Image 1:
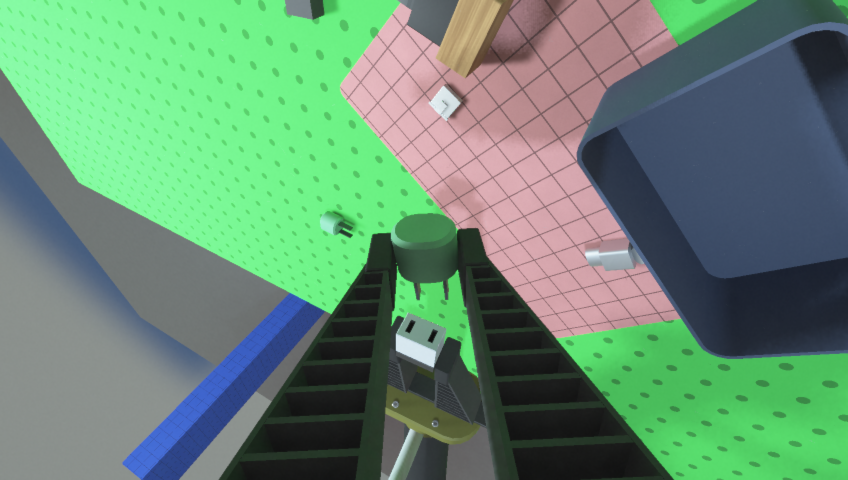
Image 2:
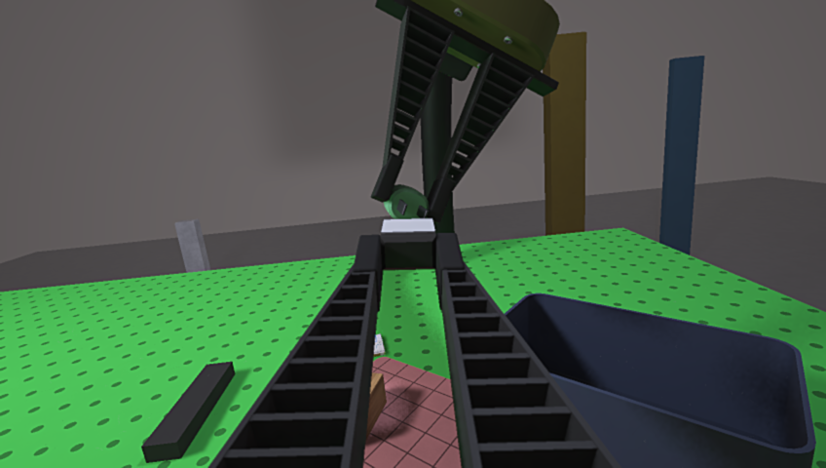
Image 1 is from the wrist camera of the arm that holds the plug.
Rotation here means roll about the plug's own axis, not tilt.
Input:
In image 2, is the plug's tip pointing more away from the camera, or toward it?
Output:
Toward
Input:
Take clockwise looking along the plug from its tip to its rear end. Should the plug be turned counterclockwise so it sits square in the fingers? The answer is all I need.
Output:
No
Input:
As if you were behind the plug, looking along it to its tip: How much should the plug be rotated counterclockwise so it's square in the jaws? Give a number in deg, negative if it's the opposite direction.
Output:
+6
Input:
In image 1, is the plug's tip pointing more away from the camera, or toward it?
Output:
Away
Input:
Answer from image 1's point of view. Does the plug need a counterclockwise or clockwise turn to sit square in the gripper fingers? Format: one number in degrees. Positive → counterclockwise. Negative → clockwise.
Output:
+6
